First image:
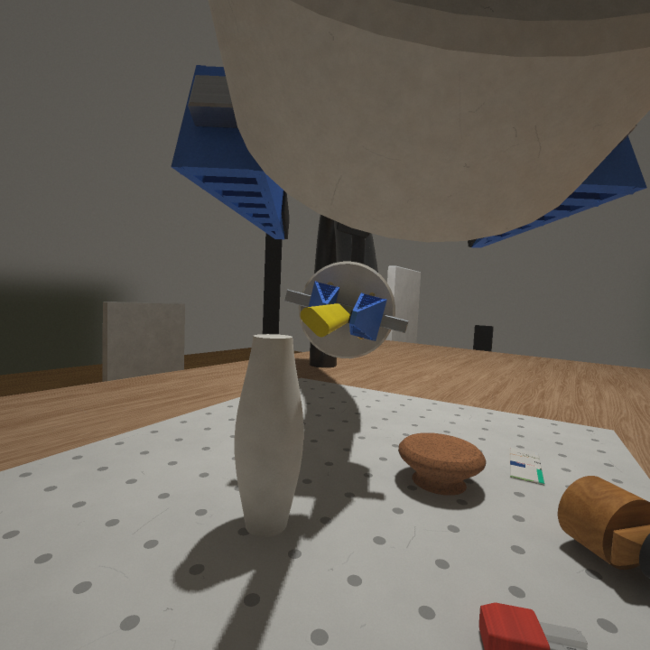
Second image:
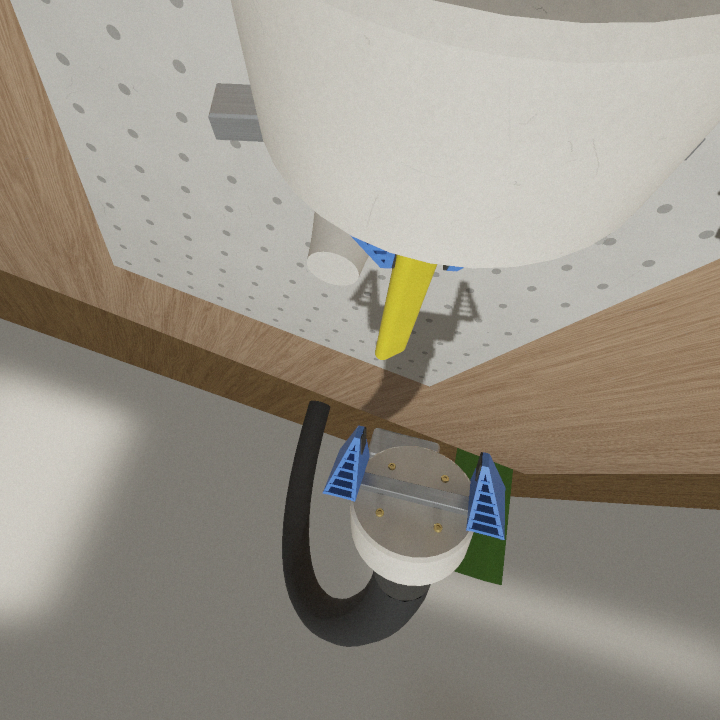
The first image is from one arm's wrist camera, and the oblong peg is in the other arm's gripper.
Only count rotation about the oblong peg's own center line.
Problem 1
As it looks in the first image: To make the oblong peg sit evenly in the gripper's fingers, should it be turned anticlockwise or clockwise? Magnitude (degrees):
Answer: anticlockwise, 30°
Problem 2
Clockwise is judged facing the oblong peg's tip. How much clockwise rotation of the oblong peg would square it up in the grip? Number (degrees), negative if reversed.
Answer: -30
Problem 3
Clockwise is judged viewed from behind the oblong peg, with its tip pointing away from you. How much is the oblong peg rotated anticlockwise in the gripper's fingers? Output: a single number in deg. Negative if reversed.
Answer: +30
